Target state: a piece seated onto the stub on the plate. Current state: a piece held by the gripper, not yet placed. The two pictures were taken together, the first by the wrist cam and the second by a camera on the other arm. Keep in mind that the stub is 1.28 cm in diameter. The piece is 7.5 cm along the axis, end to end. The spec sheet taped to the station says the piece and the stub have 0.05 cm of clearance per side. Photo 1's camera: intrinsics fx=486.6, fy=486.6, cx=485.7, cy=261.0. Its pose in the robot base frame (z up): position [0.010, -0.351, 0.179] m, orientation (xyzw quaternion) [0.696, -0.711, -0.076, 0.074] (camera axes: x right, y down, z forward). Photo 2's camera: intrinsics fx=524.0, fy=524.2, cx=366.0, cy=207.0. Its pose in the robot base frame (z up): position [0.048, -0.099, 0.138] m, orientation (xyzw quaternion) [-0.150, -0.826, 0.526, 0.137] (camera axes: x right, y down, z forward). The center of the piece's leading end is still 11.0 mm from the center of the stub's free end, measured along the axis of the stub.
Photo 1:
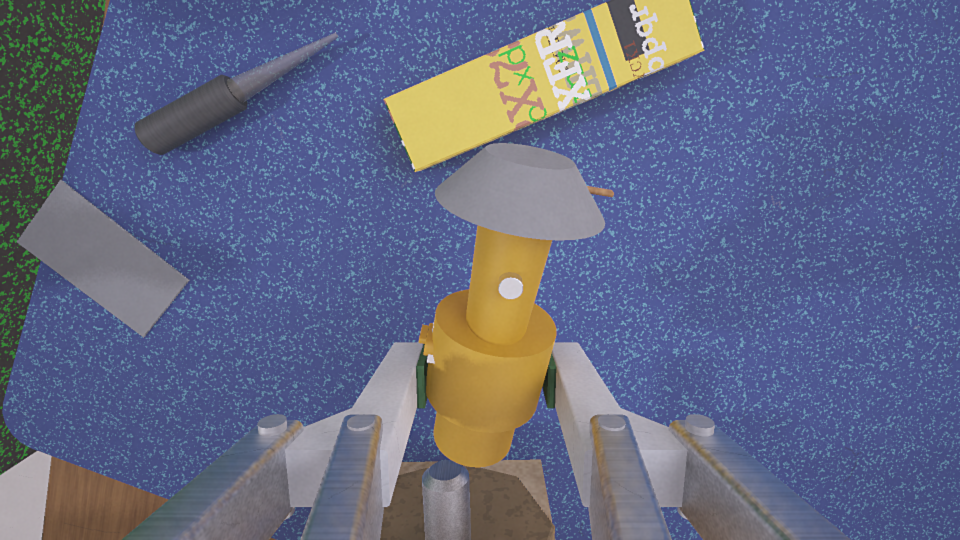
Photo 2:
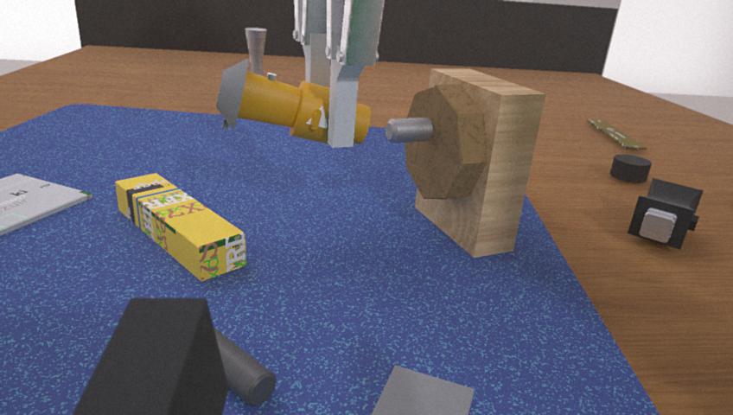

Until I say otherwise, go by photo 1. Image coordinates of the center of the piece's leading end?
(472, 435)
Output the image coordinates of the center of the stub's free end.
(445, 469)
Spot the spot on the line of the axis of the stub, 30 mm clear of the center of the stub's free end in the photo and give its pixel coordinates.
(440, 366)
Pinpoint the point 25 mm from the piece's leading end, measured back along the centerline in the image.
(488, 359)
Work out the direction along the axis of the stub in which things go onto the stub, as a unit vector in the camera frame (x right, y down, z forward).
[0.02, 0.98, 0.21]
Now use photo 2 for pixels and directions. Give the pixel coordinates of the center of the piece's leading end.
(364, 125)
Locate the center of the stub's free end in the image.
(388, 131)
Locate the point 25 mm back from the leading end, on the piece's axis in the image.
(318, 113)
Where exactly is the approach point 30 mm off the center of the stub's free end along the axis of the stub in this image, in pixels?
(335, 134)
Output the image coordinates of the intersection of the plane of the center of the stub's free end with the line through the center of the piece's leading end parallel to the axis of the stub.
(383, 124)
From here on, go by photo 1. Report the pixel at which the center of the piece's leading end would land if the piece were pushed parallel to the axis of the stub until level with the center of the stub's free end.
(473, 473)
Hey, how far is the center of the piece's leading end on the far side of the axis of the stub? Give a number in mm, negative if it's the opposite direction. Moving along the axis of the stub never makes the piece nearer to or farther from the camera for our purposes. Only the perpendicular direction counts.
-2.2
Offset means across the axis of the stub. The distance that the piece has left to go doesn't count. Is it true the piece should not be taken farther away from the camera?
No
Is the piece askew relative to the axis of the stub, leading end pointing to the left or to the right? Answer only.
Left
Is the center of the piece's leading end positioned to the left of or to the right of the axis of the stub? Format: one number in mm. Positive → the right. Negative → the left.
7.5
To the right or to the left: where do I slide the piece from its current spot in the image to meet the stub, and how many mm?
To the left, 7.5 mm
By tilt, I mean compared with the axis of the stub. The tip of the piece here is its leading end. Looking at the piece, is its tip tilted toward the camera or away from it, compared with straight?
away
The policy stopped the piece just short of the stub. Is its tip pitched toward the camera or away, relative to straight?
Its tip is pitched away from the camera.
